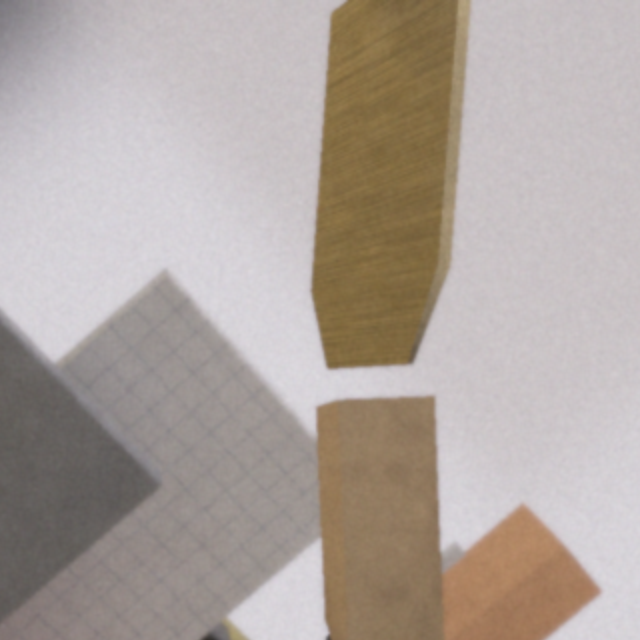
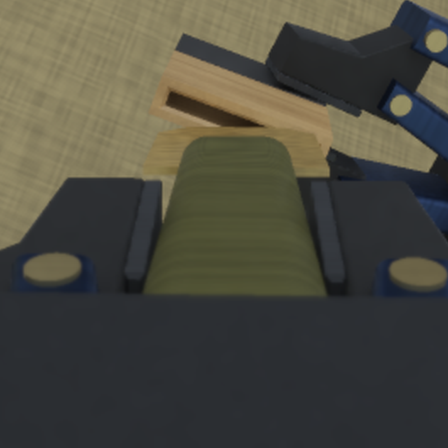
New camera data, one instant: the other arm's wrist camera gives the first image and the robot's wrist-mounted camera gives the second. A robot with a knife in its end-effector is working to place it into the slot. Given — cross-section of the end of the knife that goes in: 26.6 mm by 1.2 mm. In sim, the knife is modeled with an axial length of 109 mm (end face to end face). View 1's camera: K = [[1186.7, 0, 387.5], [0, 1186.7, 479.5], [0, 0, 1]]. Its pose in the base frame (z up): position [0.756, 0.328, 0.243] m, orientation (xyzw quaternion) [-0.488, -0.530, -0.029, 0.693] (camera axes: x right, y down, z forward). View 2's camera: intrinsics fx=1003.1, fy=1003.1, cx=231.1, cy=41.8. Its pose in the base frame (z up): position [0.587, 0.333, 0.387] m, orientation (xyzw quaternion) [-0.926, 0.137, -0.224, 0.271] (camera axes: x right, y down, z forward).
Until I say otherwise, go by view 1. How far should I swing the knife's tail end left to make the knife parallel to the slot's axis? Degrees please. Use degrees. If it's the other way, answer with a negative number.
+7
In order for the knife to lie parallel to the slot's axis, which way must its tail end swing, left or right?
left
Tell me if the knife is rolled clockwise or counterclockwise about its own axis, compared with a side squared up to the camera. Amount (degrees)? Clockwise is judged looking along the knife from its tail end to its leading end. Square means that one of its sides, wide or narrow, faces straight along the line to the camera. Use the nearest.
counterclockwise, 25 degrees
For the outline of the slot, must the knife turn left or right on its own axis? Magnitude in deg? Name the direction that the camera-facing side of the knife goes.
left, 20 degrees
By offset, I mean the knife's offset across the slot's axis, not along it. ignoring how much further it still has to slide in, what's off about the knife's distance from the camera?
it's too far
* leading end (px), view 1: (366, 367)
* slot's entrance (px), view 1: (366, 401)
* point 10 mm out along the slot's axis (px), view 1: (362, 290)
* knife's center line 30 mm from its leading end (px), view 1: (391, 36)
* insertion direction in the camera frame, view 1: [0.04, 1.00, 0.05]
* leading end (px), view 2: (236, 128)
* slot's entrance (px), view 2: (240, 126)
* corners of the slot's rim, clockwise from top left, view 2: (169, 91), (316, 146), (310, 161), (164, 106)
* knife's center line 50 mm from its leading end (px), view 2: (235, 194)
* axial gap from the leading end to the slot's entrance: 3 mm
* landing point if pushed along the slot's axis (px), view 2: (237, 124)
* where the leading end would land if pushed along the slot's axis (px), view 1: (368, 401)
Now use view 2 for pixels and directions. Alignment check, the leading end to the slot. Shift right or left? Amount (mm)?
right, 1 mm
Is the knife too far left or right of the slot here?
left
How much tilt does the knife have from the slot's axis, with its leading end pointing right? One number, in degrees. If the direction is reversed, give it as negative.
-1
